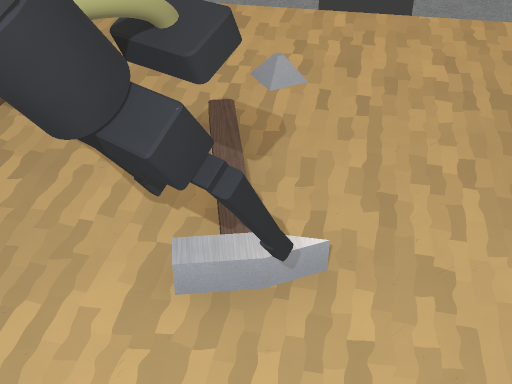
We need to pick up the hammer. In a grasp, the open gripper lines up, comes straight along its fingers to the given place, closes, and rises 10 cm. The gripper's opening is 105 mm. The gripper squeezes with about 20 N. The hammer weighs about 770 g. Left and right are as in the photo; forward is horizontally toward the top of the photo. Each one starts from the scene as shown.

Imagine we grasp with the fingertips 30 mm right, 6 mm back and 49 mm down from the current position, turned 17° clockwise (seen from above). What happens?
A finger hits the hammer on the way in.

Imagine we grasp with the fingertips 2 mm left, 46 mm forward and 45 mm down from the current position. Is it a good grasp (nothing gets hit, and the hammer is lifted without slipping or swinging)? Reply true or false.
false
